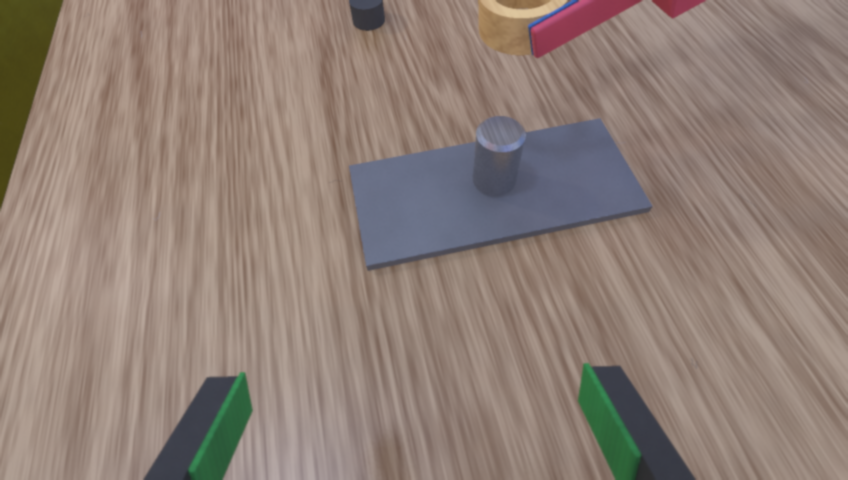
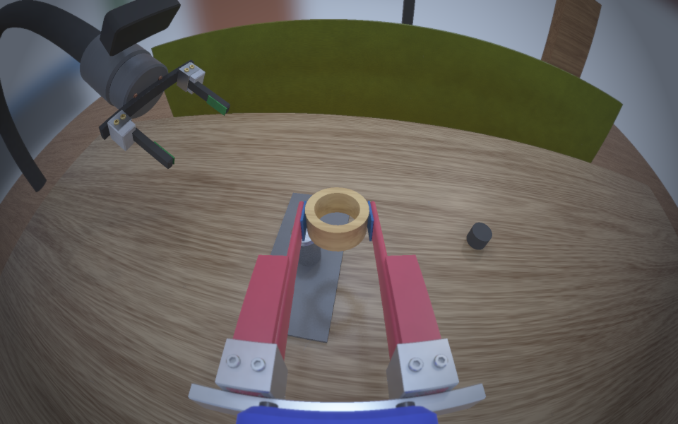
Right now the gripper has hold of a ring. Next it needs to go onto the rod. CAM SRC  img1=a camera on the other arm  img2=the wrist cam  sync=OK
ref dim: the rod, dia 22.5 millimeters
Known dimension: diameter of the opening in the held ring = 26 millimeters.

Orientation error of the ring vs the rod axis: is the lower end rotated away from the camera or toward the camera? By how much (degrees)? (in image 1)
away, 2°

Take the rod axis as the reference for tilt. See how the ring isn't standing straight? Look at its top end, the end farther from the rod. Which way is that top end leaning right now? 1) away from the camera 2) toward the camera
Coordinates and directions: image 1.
2

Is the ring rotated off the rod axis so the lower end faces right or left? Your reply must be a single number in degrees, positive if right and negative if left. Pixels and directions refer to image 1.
4

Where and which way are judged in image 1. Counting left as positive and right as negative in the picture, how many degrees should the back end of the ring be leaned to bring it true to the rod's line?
-4°

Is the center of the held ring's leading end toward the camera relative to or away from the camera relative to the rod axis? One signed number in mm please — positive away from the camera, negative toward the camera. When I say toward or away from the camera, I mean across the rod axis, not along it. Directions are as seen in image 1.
30.5

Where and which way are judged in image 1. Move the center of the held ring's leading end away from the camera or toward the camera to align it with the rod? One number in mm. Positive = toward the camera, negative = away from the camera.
30.5
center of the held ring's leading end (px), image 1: (521, 27)
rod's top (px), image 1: (501, 130)
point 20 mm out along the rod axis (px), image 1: (506, 95)
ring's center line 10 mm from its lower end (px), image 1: (523, 5)
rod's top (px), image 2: (304, 232)
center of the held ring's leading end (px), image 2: (336, 227)
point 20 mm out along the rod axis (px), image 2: (301, 215)
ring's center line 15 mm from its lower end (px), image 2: (337, 210)
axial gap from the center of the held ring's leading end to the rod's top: 30.7 mm
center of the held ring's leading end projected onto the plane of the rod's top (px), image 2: (336, 253)
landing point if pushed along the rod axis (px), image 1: (512, 85)
